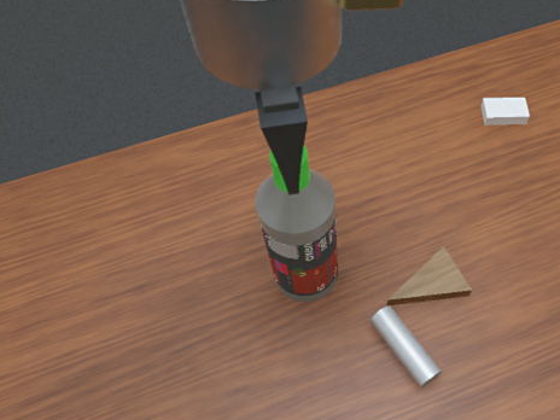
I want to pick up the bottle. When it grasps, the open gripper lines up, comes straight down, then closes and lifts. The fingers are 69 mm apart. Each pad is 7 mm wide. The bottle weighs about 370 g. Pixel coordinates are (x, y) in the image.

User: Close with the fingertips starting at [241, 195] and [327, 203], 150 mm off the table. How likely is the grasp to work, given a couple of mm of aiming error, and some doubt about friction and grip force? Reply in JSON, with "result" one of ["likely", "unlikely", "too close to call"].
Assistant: {"result": "too close to call"}
